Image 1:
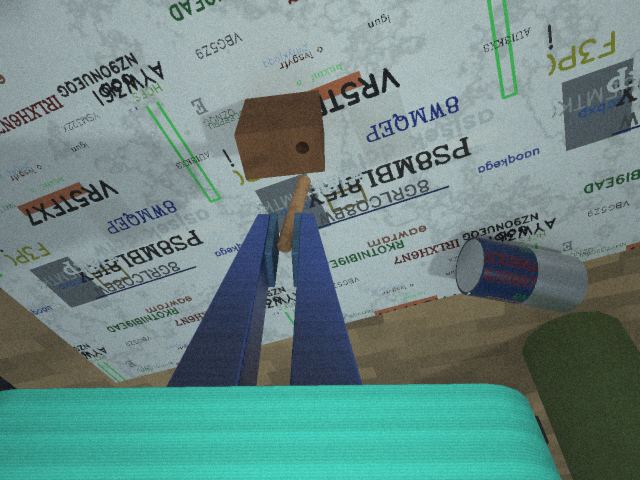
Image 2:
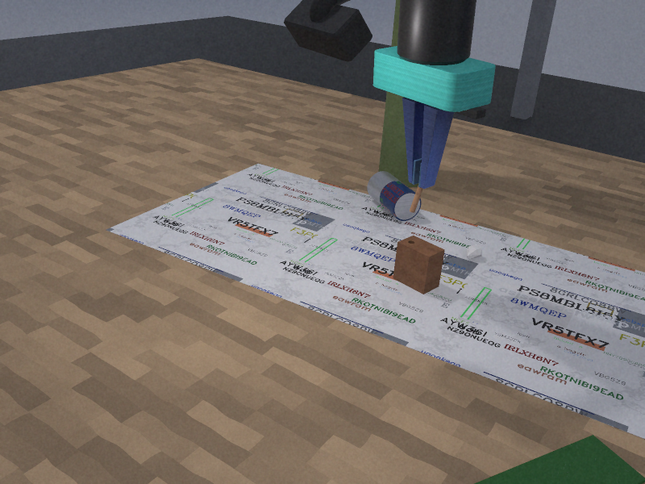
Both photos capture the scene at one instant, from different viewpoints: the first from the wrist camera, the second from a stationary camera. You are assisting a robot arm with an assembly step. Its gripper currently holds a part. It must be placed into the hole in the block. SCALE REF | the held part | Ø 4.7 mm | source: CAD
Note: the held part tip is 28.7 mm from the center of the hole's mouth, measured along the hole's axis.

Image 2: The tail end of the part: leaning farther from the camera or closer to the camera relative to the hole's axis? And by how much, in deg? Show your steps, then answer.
If it were straight, the part would be seen about 67° from end-on
It's seen about 65° from end-on
Its tail end leans 67 - 65 = 2° closer to the camera, so its tip points farther from the camera
So: 2° closer
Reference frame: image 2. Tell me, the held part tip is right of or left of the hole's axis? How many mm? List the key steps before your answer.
Tip at [412, 211], hole at [411, 242]
Gap along the axis ≈ 28.7 mm
Pushed straight in, it lands at [408, 242]
Its miss has a component of 3.5 px left
Scale that way ≈ 1.19 px/mm
Offset = 3.5 / 1.19 = 2.9 mm
So: 2.9 mm left
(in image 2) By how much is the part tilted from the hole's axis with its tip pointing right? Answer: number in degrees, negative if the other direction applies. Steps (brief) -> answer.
Tip at [412, 211]
20 mm back along its center line: [419, 190]
If it were straight, that would be at [415, 188]
The difference has a component of 4.6 px right
At about 1.24 px/mm, that's 4.6 / 1.24 = 3.7 mm
Its tail end leans asin(3.7 / 20) = 11° that way, so its tip points left
So: -11
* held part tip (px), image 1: [304, 180]
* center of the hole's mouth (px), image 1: [302, 147]
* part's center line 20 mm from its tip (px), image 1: [292, 218]
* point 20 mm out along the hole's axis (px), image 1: [300, 173]
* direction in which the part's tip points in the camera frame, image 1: [0.16, -0.70, 0.69]
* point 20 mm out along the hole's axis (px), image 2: [414, 220]
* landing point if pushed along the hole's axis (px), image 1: [306, 142]
